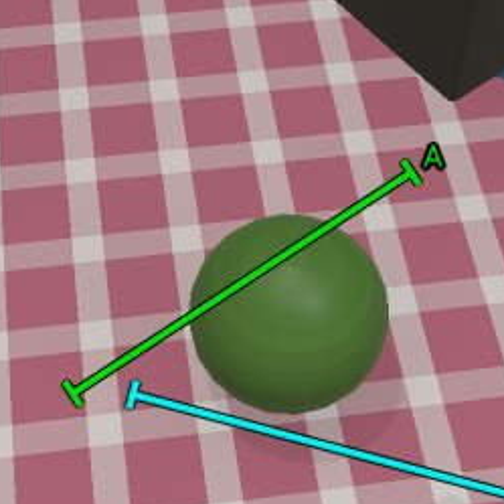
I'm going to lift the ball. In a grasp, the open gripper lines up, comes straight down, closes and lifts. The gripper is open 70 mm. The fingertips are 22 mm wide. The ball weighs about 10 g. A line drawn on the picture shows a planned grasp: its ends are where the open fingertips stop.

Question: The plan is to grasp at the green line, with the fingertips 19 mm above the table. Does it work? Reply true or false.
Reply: true
